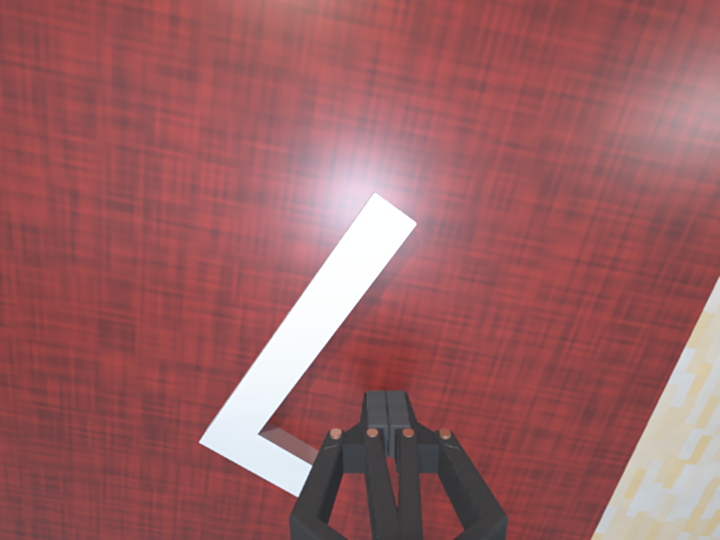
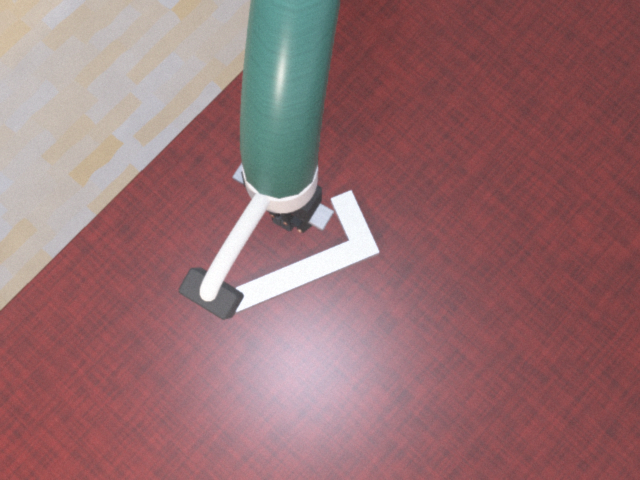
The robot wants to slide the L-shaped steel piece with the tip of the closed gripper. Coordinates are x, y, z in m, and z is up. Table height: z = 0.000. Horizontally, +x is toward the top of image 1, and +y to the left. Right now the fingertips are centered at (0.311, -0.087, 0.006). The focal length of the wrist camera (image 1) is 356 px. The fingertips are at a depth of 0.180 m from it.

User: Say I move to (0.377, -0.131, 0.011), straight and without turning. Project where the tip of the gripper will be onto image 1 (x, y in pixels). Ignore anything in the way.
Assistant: (490, 284)

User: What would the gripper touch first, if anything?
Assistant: Nothing
